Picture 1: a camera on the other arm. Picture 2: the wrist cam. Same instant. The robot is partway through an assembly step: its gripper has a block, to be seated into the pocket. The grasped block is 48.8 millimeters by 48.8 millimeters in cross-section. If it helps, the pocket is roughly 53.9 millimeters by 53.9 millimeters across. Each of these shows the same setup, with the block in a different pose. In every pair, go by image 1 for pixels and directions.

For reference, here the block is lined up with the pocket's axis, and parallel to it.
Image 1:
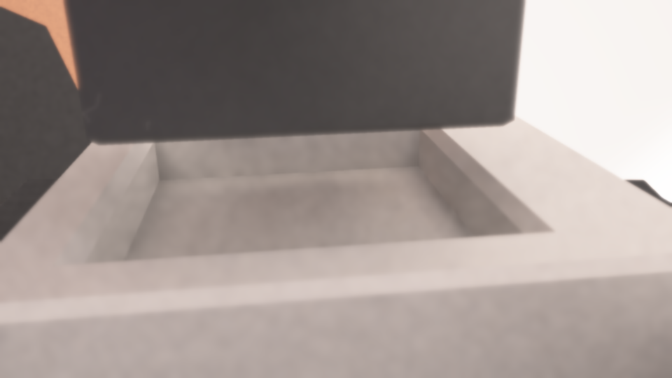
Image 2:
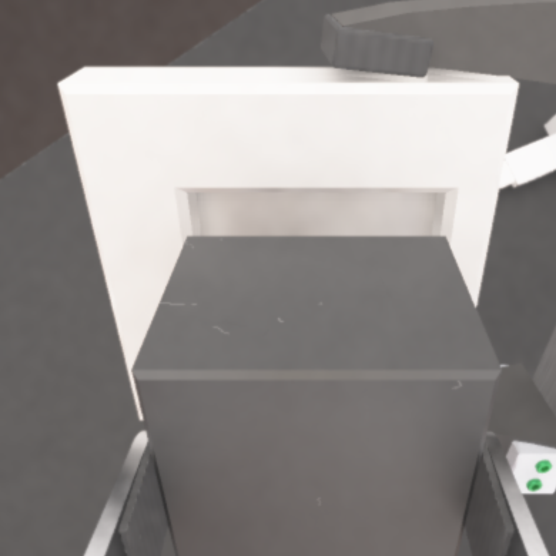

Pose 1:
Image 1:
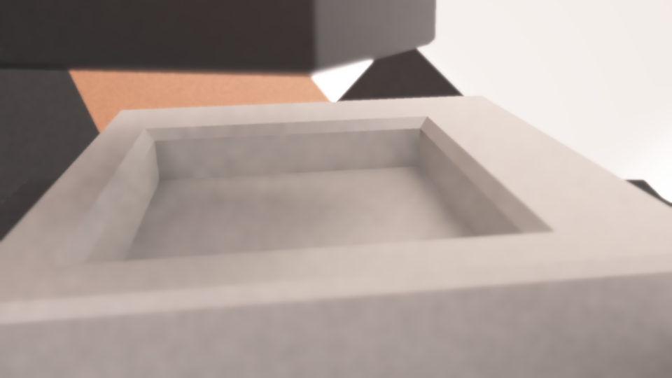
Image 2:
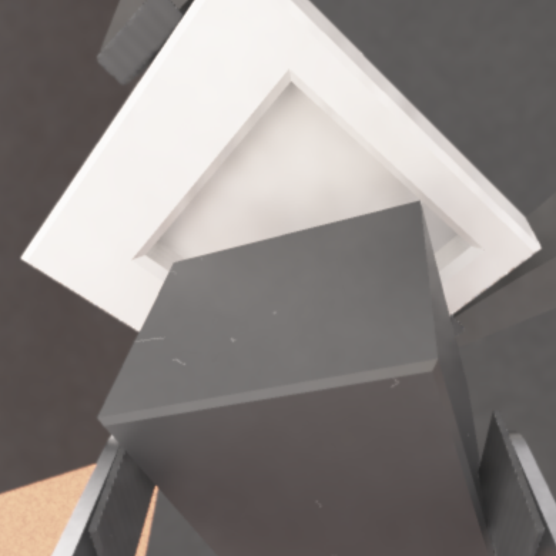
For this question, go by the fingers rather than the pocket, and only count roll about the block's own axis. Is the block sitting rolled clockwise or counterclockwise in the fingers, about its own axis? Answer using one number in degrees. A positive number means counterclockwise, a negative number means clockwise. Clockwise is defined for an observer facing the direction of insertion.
19.1
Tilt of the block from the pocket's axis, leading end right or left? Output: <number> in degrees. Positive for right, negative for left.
0.0
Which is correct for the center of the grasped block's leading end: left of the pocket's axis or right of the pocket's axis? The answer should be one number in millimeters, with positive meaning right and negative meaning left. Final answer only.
-9.0
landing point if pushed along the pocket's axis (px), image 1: (242, 169)

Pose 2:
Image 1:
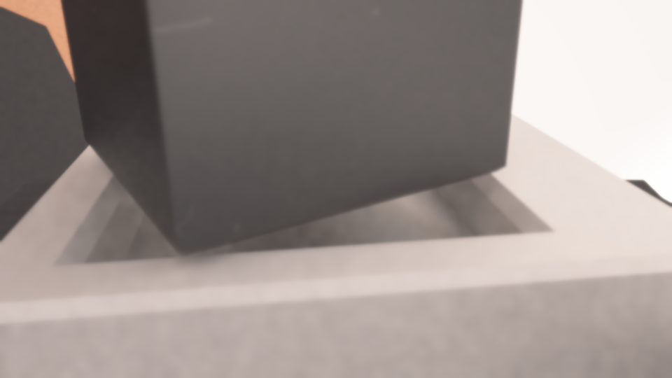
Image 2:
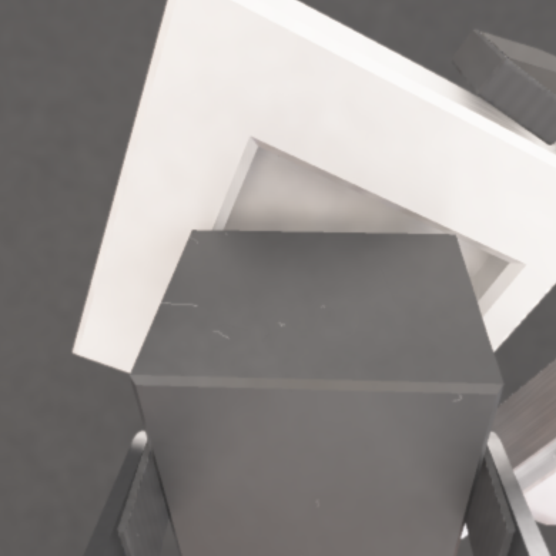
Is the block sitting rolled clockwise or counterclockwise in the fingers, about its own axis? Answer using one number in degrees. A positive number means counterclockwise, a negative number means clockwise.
0.1
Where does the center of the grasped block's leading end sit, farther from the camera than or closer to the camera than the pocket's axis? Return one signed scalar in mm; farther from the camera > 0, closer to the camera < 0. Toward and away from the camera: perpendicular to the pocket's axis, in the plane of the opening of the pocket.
-0.3
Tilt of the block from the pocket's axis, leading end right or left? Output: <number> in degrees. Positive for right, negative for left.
-0.2
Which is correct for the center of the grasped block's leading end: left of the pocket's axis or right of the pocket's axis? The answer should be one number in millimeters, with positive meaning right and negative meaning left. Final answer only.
-3.0
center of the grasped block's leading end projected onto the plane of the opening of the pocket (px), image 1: (280, 168)

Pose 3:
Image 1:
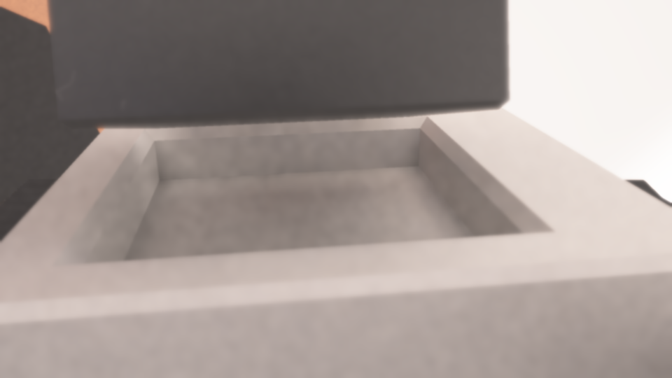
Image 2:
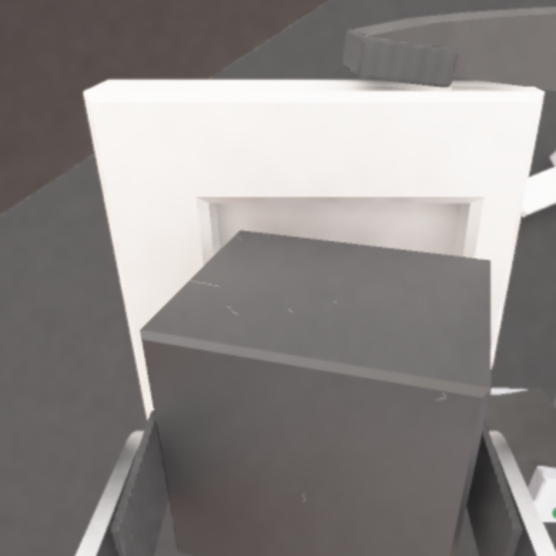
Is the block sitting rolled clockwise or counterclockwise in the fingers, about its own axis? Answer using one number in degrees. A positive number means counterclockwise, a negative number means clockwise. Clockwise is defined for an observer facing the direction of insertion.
-0.8
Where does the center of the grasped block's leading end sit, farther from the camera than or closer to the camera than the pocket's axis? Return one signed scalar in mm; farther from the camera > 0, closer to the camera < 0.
-3.4
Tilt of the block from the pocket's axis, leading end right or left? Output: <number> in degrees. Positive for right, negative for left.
0.8
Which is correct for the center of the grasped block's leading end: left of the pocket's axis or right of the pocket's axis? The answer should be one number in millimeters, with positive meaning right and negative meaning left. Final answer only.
-1.4
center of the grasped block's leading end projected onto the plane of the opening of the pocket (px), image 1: (290, 175)

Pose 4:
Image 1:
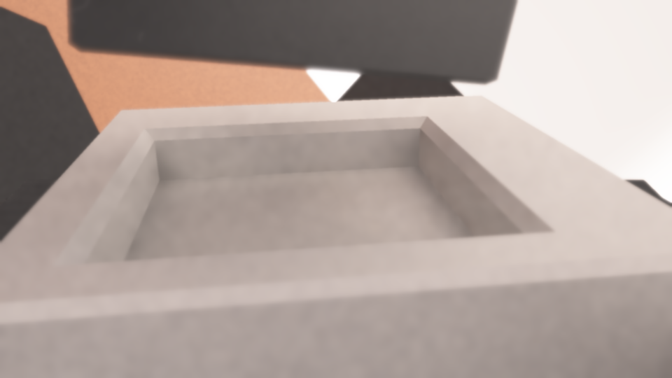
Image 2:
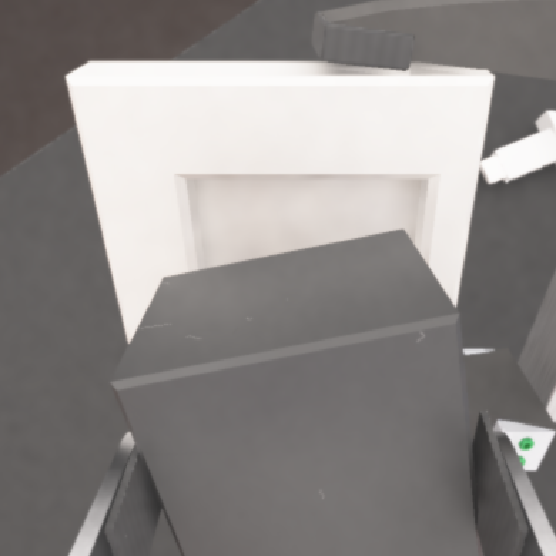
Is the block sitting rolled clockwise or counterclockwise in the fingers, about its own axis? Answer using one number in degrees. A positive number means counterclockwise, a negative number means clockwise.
10.9
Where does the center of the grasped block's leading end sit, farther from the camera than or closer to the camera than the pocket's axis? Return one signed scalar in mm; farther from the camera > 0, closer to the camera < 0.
0.0
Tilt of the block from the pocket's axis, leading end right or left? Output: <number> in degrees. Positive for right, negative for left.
-9.1
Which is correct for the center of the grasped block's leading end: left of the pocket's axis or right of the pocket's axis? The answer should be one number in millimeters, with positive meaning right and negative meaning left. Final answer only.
-4.2
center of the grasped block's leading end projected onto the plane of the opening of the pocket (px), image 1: (272, 168)

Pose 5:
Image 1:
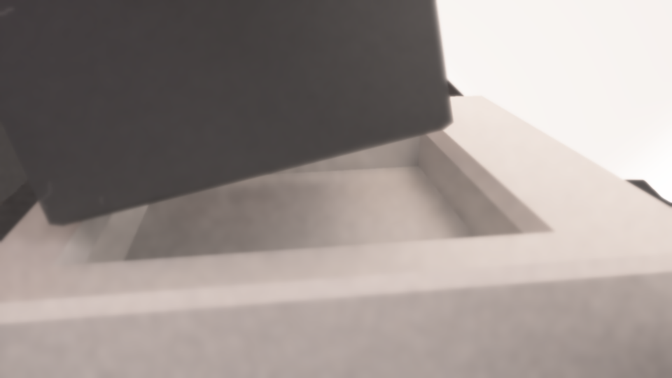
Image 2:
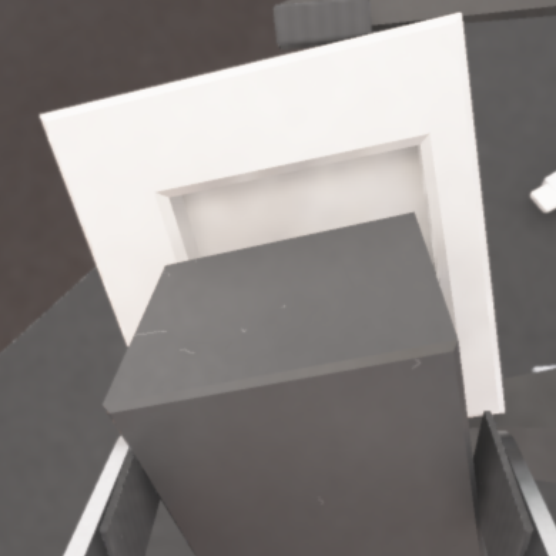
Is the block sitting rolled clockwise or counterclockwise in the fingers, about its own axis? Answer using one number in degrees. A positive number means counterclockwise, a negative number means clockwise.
13.4
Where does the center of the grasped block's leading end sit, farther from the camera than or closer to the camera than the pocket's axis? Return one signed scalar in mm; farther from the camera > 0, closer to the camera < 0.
1.0
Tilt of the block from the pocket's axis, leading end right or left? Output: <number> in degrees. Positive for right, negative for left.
11.7
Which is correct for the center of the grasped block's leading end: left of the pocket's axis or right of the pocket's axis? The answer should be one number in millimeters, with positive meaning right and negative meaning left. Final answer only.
-6.7
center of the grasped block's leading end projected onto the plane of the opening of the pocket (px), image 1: (256, 167)
